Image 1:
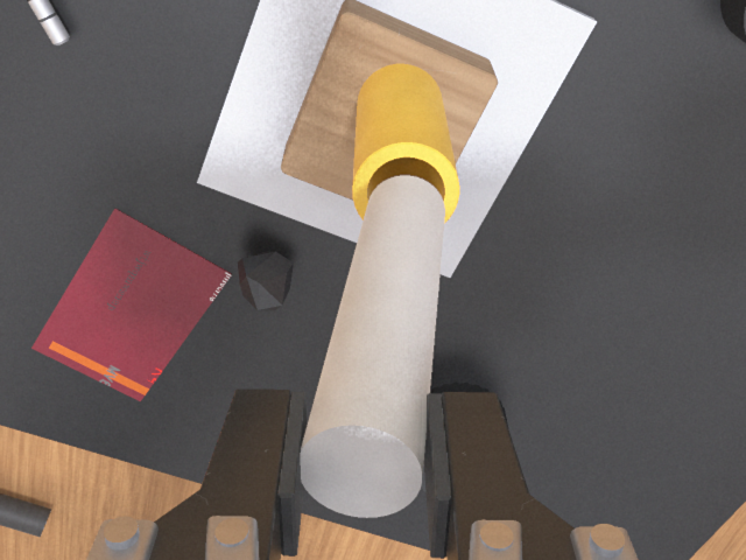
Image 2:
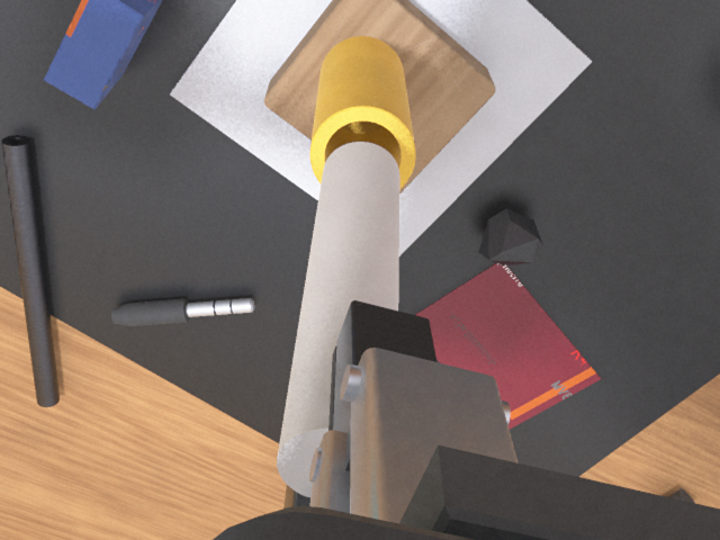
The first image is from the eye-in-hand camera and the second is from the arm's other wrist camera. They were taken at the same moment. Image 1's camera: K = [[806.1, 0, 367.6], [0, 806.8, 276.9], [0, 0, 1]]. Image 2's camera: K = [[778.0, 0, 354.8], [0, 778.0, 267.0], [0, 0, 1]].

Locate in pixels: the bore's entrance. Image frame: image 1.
(406, 193)
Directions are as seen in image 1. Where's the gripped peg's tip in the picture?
(406, 211)
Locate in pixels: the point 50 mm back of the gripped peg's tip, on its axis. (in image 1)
(386, 320)
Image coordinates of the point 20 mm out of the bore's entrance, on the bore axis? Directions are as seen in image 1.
(408, 228)
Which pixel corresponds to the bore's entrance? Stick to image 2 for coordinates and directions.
(362, 157)
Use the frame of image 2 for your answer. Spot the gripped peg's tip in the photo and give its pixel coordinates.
(361, 175)
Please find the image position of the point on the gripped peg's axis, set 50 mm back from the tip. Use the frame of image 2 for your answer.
(350, 299)
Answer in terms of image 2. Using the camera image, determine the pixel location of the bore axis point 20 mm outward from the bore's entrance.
(363, 189)
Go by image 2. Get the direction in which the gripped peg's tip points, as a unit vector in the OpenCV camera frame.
[0.05, -0.62, 0.79]
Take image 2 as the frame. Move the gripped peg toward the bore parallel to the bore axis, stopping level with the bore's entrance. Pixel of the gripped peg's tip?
(361, 158)
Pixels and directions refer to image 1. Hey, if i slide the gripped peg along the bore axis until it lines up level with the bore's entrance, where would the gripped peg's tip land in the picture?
(404, 192)
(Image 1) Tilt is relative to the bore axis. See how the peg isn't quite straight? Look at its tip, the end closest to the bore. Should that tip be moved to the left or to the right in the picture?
Left
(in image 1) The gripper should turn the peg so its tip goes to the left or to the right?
So the tip goes to the left.
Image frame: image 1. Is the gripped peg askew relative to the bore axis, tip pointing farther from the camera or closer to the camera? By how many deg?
Farther, 1.5°
